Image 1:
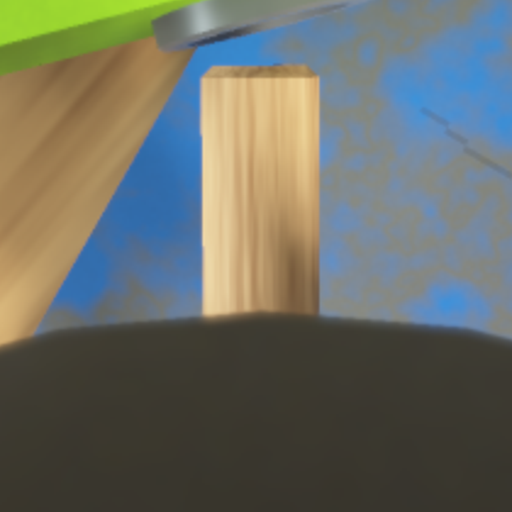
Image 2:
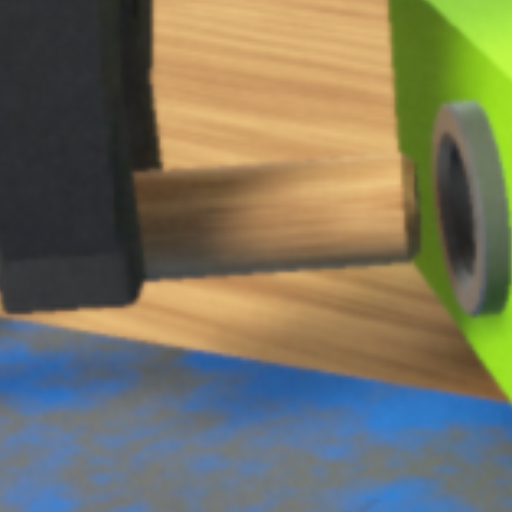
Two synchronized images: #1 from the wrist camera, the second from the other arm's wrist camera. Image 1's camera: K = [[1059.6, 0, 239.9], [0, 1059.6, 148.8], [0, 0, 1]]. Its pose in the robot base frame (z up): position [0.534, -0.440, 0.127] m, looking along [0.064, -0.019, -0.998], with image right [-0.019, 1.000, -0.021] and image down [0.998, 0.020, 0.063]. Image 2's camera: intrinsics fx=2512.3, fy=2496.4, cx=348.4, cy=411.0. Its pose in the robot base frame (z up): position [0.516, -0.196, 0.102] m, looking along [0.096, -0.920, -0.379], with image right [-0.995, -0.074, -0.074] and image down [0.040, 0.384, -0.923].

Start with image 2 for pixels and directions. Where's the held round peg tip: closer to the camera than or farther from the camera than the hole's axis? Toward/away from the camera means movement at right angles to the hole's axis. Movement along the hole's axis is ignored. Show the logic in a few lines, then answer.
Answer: Image 2: tip at [417, 207], hole at [455, 210]
Image 1: tip at [259, 65], hole at [268, 25]
Let g be the gap along the axis, d the offset away from image 2's camera, and s the offset downward in image 2
s ≈ -0.9 mm
In image 2 it looks 3.8 mm out along the axis: 0.98 g + 0.2 d = 3.8
In image 1 it looks -1.8 mm across the axis (right is positive): -0.96 d + 0.29 s = -1.8
Solving: g = 3.6 mm, d = 1.6 mm
Answer: farther
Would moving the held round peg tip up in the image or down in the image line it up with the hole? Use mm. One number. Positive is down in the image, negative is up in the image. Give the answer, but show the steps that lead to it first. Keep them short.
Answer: Tip at [417, 207], hole at [455, 210]
Gap along the axis ≈ 3.6 mm
Pushed straight in, it lands at [451, 202]
Its miss has a component of 8.7 px up in the image
Scale that way ≈ 9.79 px/mm
Offset = 8.7 / 9.79 = 0.9 mm
Answer: 0.9
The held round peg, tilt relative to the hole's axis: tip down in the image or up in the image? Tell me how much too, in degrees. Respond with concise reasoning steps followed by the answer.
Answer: Tip at [417, 207]
20 mm back along its center line: [223, 221]
If it were straight, that would be at [224, 232]
The difference has a component of 11.6 px up in the image
At about 9.81 px/mm, that's 11.6 / 9.81 = 1.2 mm
Its tail end leans asin(1.2 / 20) = 3° that way, so its tip points down in the image
Answer: 3° down
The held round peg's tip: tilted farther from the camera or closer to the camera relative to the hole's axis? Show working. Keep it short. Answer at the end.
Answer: If it were straight, the held round peg would be seen about 79° from end-on
It's seen about 93° from end-on
Its tail end leans 93 - 79 = 14° farther from the camera, so its tip points closer to the camera
Answer: closer
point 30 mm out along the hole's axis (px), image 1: [343, 321]
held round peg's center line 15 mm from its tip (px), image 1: [260, 218]
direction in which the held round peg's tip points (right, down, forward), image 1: [-0.01, -1.00, -0.08]
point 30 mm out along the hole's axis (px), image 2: [163, 249]
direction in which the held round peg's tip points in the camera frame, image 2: [0.99, -0.07, -0.08]
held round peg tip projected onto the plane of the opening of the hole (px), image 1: [250, 29]
